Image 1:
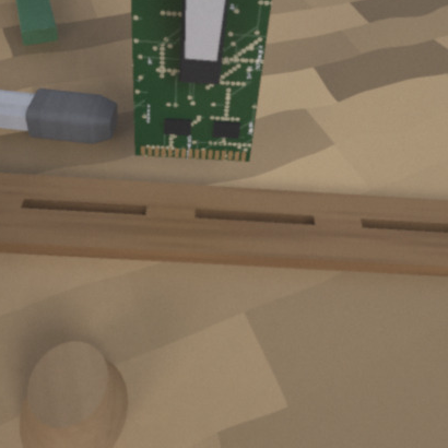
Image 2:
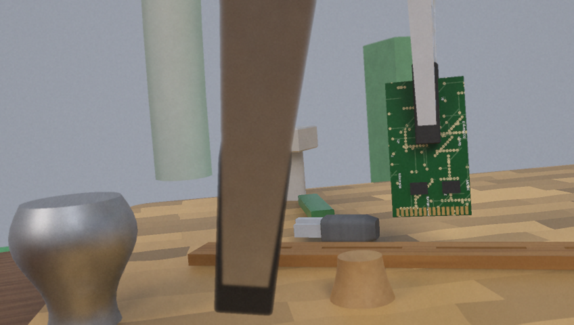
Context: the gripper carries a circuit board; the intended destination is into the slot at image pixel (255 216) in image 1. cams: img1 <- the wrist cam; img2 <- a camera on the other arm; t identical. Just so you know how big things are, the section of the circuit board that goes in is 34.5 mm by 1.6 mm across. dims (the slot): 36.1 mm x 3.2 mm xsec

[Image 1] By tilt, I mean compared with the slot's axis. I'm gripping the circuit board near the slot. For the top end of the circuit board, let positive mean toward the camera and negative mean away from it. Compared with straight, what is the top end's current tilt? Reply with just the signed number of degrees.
-5
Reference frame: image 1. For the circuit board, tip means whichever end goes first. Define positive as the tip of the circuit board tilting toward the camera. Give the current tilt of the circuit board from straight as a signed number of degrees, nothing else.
5
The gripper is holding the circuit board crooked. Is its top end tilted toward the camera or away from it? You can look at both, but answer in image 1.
away
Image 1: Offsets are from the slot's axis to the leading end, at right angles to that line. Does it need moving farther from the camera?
No.
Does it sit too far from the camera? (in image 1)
Yes.
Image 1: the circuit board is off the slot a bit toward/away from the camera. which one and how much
away, 9.6 mm
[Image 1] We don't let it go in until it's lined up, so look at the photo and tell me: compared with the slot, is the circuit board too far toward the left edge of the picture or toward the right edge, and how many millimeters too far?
Toward the left edge, 21.2 mm
